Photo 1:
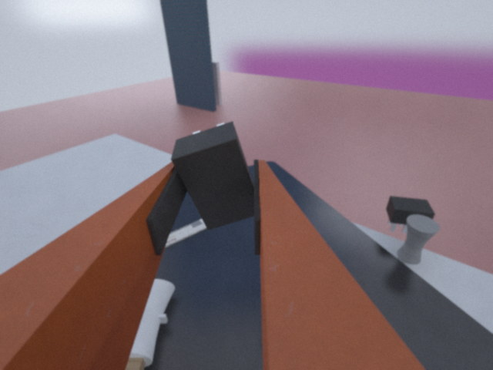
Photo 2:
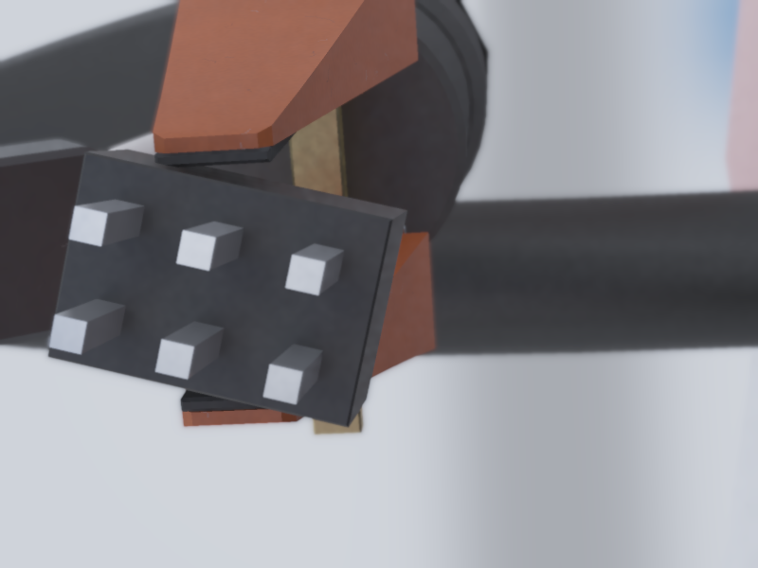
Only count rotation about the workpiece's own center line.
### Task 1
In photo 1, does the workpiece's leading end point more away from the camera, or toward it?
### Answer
Away
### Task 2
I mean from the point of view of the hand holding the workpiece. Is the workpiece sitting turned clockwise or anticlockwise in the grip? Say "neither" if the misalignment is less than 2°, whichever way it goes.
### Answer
Anticlockwise
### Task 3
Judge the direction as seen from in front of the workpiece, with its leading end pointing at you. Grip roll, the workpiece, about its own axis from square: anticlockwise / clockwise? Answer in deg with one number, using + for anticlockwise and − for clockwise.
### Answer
-15
